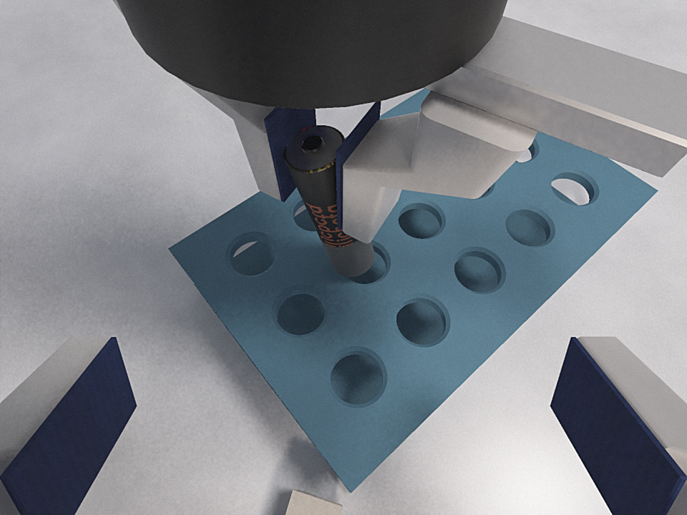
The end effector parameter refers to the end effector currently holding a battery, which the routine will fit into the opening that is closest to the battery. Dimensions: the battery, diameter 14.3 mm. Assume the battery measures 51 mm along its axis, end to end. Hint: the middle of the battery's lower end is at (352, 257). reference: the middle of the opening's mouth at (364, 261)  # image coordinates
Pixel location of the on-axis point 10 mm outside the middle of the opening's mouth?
(365, 246)
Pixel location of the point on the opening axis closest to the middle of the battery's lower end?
(364, 255)
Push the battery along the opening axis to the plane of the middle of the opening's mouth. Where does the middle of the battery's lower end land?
(352, 264)
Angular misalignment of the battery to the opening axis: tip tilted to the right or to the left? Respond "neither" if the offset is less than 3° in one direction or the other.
Right
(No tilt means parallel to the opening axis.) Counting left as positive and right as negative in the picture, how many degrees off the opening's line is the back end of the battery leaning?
11°
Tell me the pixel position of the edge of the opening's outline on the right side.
(387, 263)
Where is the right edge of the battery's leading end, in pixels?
(374, 257)
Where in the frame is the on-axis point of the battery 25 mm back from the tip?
(336, 212)
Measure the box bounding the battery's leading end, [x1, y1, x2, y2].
[331, 239, 374, 277]
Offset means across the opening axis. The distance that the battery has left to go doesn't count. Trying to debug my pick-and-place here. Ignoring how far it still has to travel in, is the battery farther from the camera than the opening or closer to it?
Closer
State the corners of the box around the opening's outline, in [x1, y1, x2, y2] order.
[340, 241, 387, 282]
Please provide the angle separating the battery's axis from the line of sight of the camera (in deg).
31
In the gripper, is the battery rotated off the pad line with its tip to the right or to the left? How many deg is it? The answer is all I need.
10° right
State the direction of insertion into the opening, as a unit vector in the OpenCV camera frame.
[0.00, 0.49, 0.87]
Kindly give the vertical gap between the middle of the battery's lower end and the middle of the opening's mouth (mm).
4.4
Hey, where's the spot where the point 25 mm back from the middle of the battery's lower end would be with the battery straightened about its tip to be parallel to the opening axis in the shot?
(354, 212)
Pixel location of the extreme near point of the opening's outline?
(362, 282)
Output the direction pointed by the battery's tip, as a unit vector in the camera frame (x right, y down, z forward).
[0.19, 0.49, 0.85]
